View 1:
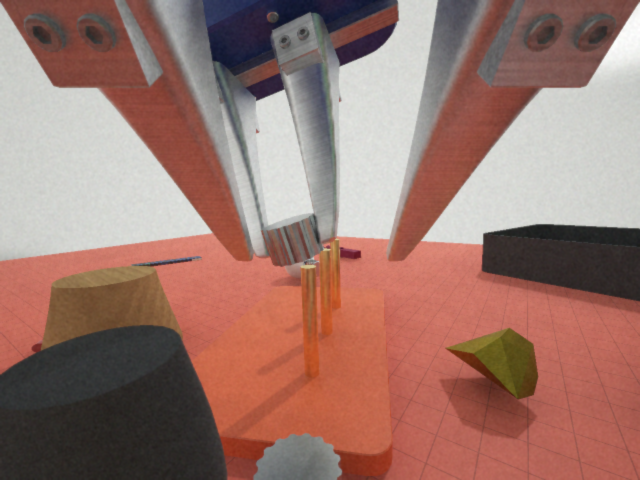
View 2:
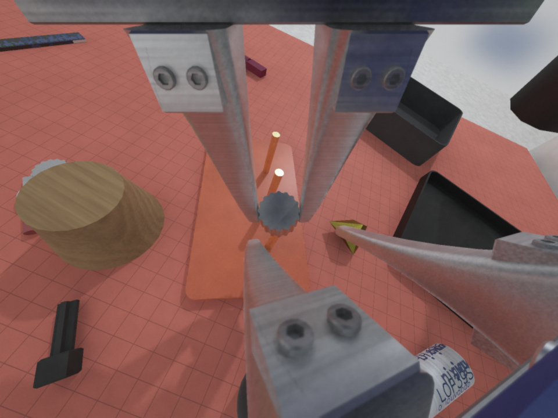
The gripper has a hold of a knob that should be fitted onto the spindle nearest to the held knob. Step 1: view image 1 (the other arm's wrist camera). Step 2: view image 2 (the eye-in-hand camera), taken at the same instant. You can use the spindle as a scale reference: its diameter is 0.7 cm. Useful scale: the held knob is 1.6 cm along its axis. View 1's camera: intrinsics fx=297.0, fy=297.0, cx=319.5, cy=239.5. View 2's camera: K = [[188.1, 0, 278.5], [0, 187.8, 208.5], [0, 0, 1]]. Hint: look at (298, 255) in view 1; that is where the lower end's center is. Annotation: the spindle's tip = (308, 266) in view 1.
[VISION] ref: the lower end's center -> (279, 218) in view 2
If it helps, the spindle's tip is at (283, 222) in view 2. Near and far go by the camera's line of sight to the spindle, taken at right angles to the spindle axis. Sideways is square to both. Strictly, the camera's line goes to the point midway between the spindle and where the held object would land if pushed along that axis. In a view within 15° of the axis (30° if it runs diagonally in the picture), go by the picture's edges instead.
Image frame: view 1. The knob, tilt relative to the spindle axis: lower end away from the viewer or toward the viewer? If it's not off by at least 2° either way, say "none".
away
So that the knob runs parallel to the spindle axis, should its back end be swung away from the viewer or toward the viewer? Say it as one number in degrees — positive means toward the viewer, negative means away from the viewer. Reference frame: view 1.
-4
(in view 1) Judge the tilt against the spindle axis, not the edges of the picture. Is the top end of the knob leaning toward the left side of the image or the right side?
Left side
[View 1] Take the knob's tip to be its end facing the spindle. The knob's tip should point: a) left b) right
a
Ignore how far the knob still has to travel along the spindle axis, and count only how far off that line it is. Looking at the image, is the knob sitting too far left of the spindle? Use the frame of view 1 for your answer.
Yes
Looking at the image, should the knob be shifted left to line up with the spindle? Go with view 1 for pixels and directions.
No
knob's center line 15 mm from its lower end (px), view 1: (288, 224)
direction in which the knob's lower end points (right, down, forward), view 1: [0.29, 0.93, 0.21]
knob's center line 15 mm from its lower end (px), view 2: (279, 211)
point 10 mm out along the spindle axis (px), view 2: (287, 216)
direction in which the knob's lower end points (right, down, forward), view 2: [0.00, 0.35, 0.93]
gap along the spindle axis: 4.9 mm
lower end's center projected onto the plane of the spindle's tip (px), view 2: (277, 221)
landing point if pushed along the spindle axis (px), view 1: (299, 266)
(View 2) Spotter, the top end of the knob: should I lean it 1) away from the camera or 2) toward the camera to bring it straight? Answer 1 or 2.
1
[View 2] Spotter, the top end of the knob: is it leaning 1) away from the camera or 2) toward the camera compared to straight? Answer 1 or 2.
2
